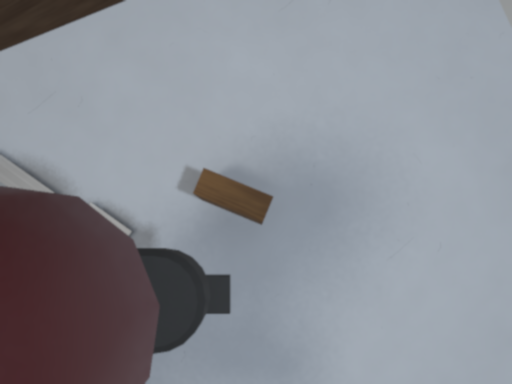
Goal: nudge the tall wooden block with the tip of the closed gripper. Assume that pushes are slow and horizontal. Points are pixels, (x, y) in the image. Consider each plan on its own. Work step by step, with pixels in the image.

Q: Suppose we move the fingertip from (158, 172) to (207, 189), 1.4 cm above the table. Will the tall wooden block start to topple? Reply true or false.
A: Center of mass: (234, 198)
The push is 1.4 cm up, and the edge of the base is 2.7 cm past the center of mass.
Tipping takes table friction over about 1.9, and most tables have less.
Answer: false

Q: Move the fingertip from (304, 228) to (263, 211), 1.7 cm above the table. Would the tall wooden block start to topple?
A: Center of mass: (234, 198)
The push is 1.7 cm up, and the edge of the base is 2.7 cm past the center of mass.
Tipping takes table friction over about 1.6, and most tables have less.
Answer: No.
